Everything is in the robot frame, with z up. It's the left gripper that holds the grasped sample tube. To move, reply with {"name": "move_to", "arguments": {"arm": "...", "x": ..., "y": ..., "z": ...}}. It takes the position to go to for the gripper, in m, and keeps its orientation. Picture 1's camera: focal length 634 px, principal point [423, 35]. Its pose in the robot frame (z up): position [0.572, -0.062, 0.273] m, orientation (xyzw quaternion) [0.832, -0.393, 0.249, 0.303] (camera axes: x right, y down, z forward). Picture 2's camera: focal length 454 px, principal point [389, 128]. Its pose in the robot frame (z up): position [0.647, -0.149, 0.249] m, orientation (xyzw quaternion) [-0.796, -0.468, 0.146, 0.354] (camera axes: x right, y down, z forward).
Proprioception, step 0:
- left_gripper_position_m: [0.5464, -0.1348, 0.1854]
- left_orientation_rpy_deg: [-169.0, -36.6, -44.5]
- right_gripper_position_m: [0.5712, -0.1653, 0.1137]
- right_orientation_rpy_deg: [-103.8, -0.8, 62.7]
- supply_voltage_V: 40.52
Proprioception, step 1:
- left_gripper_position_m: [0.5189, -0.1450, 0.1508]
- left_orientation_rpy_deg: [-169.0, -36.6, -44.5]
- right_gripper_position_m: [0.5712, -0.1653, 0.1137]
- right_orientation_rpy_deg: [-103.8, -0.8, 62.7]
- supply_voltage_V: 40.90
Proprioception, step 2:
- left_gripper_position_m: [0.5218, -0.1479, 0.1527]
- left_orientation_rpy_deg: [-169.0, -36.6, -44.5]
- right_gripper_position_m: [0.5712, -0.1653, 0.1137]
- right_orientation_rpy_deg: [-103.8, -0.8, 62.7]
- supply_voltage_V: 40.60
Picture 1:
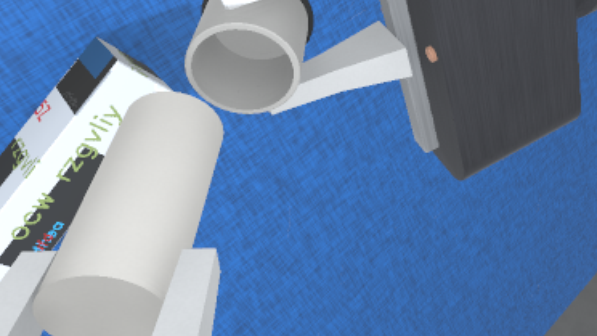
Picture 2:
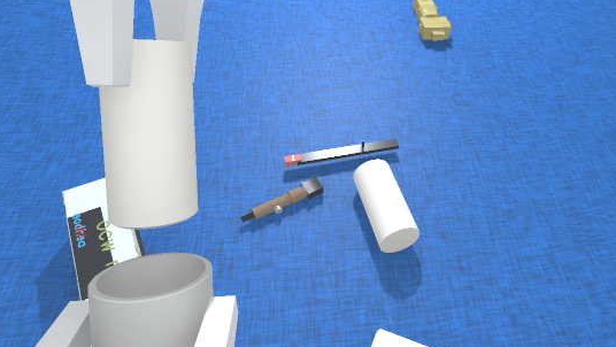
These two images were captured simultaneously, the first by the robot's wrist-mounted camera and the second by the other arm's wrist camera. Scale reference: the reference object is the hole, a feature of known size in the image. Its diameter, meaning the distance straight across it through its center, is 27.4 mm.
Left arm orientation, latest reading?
[-169.0, -36.6, -44.5]
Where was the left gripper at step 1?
[0.5189, -0.1450, 0.1508]
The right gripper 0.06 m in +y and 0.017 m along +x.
{"name": "move_to", "arguments": {"arm": "right", "x": 0.5882, "y": -0.1053, "z": 0.1137}}
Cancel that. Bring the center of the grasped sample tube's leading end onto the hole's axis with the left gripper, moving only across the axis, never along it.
{"name": "move_to", "arguments": {"arm": "left", "x": 0.5378, "y": -0.1493, "z": 0.1644}}
